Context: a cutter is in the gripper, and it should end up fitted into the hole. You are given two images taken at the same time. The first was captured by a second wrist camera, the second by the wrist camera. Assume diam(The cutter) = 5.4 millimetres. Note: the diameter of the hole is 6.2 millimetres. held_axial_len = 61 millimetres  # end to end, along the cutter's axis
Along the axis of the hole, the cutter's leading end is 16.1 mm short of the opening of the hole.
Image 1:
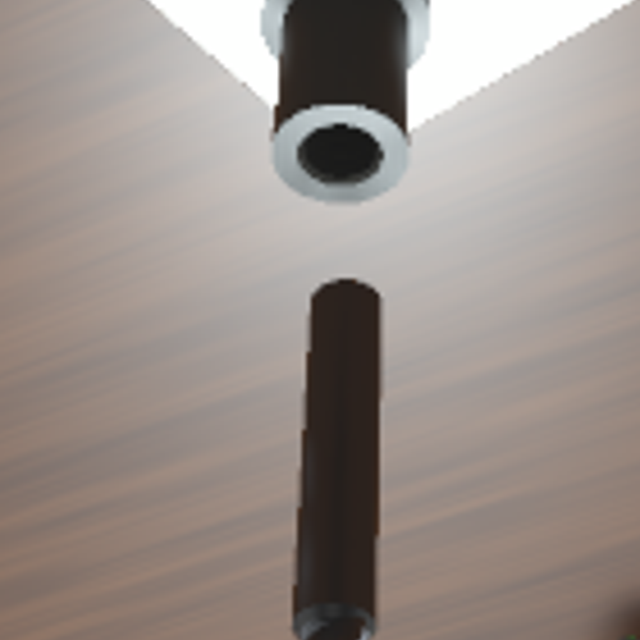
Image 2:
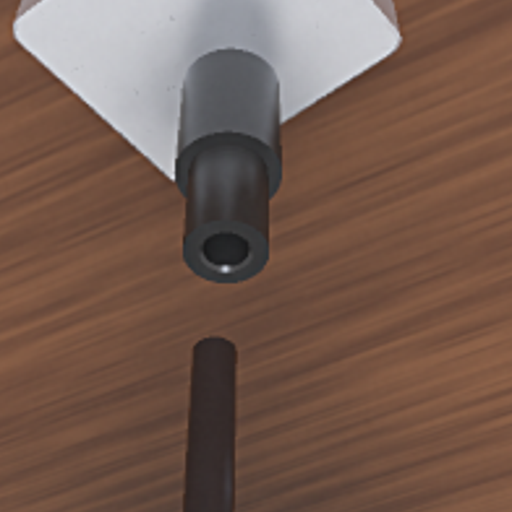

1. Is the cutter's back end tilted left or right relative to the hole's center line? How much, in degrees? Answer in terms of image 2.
0.0 degrees
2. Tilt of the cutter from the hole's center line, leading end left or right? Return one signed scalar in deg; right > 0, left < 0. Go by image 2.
0.0
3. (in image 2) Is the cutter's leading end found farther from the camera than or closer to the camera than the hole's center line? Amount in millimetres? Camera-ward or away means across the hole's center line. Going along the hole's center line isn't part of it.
farther, 0.9 mm
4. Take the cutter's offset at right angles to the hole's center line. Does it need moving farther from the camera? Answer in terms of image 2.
No.
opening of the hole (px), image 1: (340, 155)
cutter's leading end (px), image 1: (346, 298)
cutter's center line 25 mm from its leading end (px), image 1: (335, 597)
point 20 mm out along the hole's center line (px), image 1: (331, 346)
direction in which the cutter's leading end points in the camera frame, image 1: [0.00, -0.60, 0.80]
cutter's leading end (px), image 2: (214, 348)
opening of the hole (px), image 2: (225, 252)
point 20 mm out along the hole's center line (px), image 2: (222, 369)
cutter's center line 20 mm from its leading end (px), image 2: (209, 490)
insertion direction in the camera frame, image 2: [0.00, -0.60, 0.80]
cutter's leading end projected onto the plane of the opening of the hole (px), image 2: (218, 257)
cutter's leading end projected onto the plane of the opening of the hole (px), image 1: (352, 148)
